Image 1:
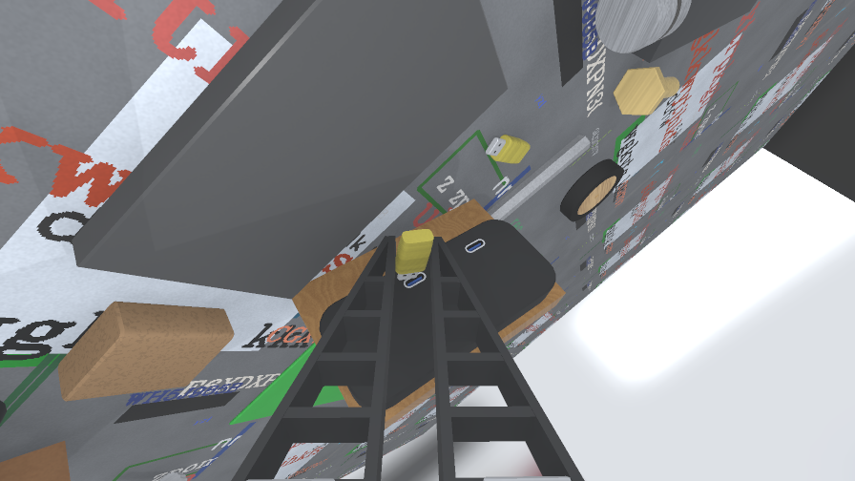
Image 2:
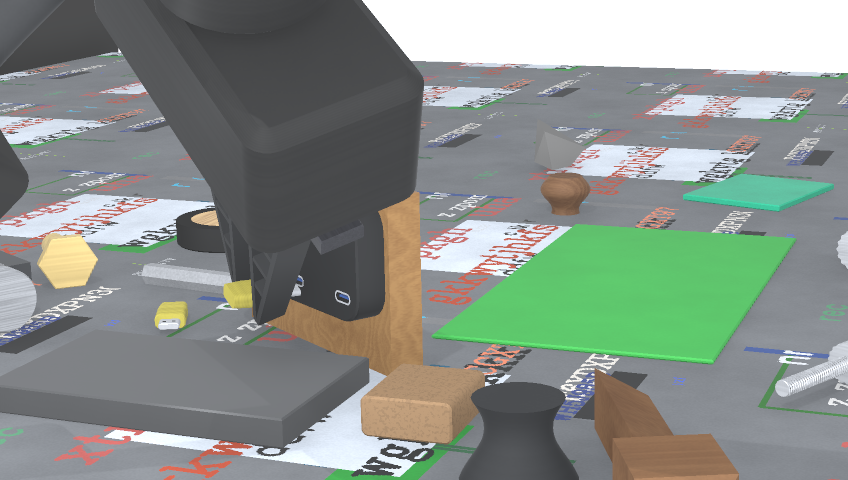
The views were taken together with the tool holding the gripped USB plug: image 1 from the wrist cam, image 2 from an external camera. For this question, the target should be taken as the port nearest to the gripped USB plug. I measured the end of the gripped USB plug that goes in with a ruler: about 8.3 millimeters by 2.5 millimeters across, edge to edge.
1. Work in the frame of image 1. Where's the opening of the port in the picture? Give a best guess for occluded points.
[414, 279]
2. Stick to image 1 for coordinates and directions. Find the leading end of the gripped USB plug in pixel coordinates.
[407, 276]
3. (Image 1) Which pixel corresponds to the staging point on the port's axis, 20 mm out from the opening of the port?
[417, 252]
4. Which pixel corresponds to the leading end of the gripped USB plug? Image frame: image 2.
[297, 288]
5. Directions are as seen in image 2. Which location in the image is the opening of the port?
[296, 279]
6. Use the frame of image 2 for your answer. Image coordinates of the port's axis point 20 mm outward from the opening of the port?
[248, 289]
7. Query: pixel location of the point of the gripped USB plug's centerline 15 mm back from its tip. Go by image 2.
[258, 292]
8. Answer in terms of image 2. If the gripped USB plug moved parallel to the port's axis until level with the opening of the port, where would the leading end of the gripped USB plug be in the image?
[300, 287]
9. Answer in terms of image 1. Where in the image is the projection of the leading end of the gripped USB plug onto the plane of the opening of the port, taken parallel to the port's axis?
[407, 278]
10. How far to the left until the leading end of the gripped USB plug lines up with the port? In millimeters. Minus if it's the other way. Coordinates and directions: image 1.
-3.2
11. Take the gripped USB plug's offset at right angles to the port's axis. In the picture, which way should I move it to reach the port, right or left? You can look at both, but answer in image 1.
right
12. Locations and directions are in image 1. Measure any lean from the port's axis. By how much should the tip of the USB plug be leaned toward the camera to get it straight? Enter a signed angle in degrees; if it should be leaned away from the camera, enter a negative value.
-3°
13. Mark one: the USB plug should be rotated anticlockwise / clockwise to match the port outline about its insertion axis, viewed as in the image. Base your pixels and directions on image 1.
anticlockwise
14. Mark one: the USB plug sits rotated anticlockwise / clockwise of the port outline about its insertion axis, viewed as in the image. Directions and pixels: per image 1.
clockwise
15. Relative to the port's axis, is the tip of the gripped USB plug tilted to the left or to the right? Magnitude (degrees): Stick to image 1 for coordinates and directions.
Left, 7°
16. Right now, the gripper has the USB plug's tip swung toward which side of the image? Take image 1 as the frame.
Left
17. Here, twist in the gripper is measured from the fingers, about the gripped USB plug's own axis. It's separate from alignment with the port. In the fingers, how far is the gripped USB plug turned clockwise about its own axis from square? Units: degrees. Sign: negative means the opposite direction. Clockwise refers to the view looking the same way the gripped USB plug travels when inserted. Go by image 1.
-16
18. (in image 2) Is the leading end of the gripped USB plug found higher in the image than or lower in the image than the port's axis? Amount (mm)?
Lower, 2.9 mm
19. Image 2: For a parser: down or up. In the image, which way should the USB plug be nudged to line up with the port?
up
